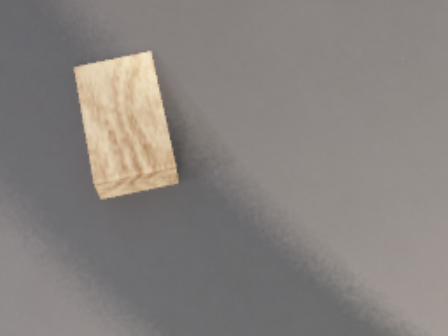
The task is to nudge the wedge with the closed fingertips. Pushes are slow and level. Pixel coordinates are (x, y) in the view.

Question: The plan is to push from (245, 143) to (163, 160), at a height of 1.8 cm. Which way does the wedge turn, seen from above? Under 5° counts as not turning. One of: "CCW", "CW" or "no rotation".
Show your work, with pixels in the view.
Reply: In the view, it goes mostly left.
The center of mass is at (128, 137). Projected to the push's height, it's at (126, 132).
The push's line passes below the center of mass.
Pushing left, below the center of mass, turns it clockwise.
Answer: CW
